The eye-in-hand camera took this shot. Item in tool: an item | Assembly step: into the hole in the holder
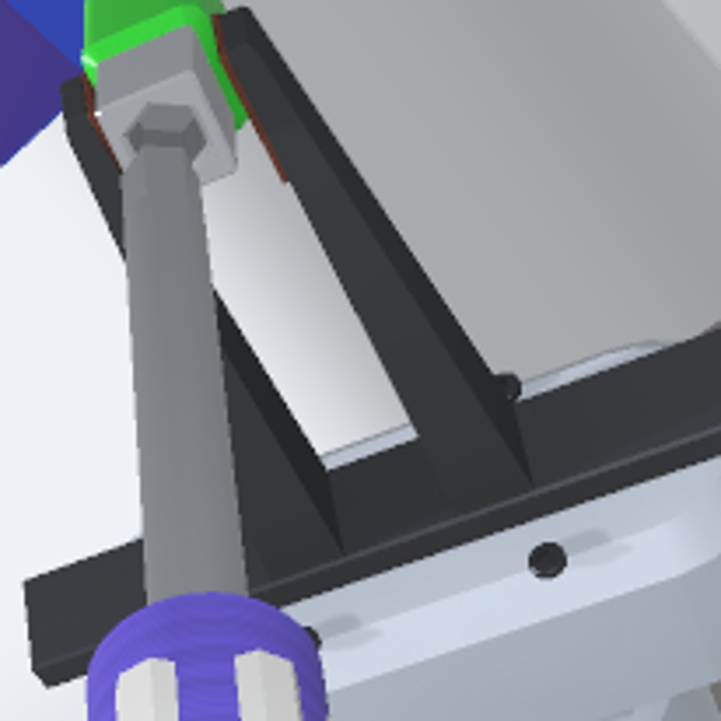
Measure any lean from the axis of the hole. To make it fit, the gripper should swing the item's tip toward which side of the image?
Right

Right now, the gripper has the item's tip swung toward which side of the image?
Left

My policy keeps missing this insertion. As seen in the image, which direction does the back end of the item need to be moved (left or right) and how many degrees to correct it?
Left, 2 degrees

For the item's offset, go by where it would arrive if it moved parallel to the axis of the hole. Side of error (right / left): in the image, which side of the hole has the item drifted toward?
Left

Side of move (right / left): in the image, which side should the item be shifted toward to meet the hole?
Right

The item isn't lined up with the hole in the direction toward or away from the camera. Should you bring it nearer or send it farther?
Farther

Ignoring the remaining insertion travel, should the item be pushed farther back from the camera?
Yes.
